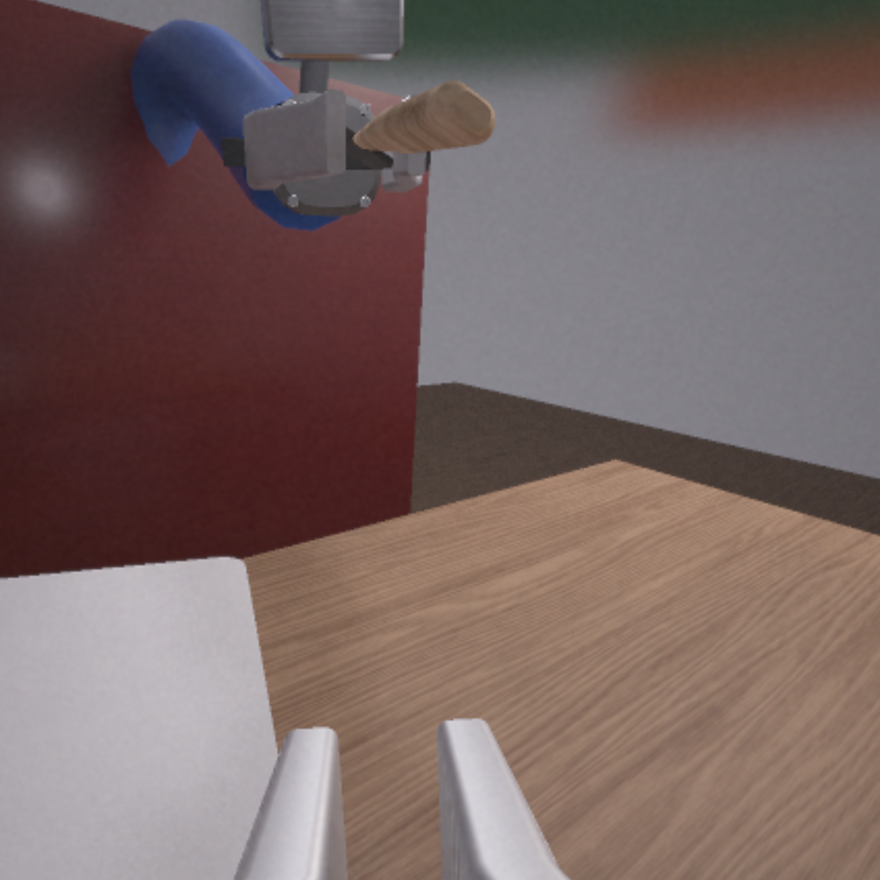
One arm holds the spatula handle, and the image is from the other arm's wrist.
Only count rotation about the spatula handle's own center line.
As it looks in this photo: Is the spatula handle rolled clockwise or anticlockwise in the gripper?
Clockwise

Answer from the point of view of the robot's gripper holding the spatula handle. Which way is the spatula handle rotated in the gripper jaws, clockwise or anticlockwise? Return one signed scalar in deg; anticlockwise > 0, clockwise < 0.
29

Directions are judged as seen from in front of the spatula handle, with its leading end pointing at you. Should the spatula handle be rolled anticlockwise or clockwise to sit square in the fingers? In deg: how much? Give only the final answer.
Anticlockwise, 29°
